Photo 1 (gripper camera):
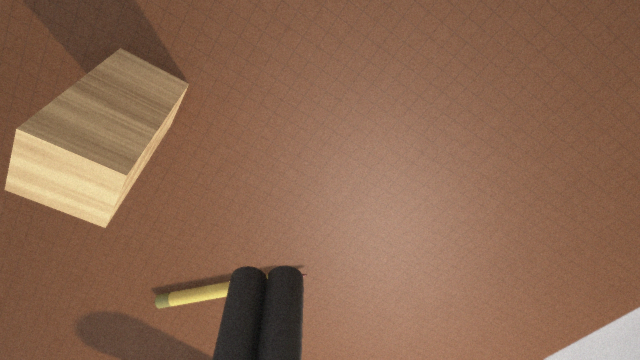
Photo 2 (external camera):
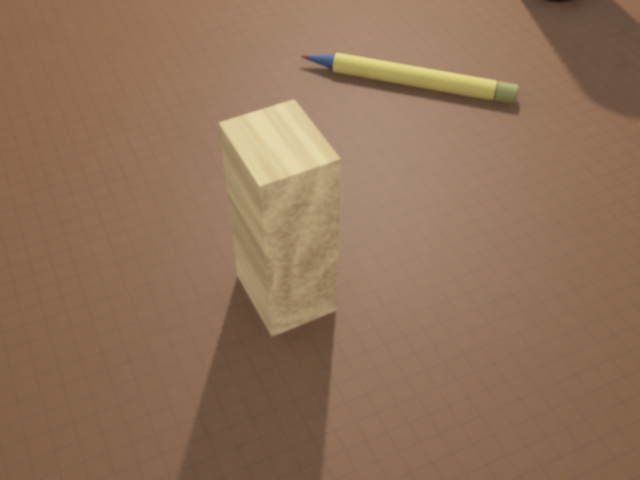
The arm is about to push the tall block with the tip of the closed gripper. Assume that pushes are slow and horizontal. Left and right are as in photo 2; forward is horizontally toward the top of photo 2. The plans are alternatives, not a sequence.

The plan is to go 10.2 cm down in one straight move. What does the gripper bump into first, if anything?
Nothing

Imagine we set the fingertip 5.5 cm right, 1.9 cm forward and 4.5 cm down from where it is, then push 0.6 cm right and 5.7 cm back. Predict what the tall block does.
It starts to tip over.

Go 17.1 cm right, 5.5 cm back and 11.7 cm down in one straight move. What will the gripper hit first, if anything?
The tall block

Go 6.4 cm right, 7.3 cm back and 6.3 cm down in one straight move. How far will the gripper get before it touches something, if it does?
About 7.3 cm
